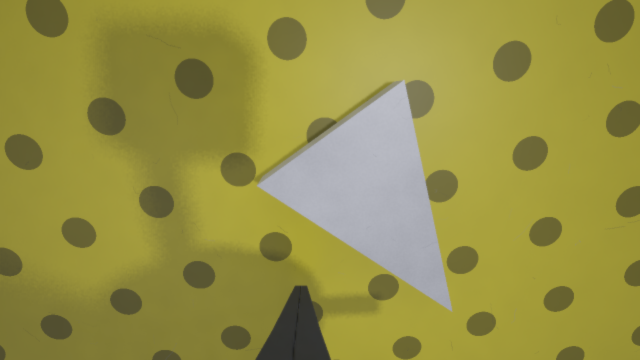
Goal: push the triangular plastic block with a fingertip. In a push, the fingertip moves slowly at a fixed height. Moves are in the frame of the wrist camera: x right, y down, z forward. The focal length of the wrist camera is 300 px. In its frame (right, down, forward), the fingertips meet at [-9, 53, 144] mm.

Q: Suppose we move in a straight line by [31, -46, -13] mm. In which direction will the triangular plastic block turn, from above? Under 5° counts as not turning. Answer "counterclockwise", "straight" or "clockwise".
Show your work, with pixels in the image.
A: The push goes from [301, 289] to [369, 196].
In the image, it goes mostly up.
The center of mass is at [371, 196].
The push's line passes through the center of mass.
Pushing up, through the center of mass, slides it with almost no turn.
Answer: straight
